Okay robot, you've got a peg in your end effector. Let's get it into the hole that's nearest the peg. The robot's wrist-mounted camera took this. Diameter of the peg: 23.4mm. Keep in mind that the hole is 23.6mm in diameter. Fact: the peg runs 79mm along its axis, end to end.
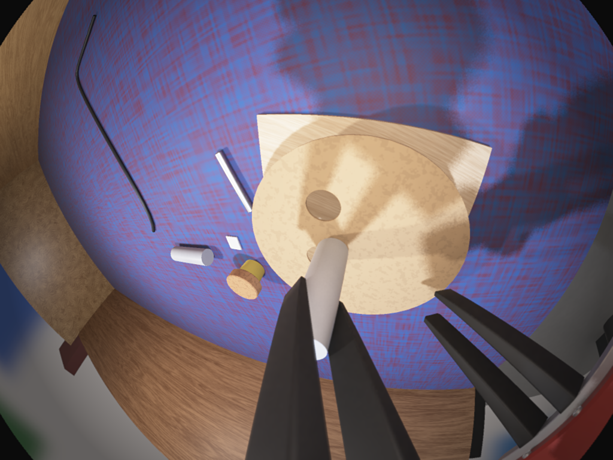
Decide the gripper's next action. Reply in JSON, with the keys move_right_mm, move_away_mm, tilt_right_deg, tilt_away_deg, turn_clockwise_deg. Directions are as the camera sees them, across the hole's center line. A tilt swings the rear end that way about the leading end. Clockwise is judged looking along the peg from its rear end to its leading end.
{"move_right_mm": -6.2, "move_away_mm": 14.2, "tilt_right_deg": -2, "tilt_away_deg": 8, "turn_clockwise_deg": 0}

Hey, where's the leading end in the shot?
(332, 251)

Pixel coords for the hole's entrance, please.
(321, 257)

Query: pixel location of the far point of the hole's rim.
(317, 267)

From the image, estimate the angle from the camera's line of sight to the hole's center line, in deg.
47°

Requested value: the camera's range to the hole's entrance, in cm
17.2 cm

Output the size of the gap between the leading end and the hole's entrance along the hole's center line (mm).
4.0 mm

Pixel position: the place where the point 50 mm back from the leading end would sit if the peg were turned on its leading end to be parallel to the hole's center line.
(311, 309)

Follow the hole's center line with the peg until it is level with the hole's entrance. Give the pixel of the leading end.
(333, 248)
